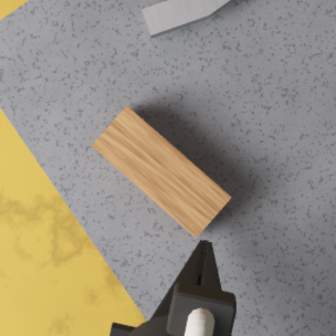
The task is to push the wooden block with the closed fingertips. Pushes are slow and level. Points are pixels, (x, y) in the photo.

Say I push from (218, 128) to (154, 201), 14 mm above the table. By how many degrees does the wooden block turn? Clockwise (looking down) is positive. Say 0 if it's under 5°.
58
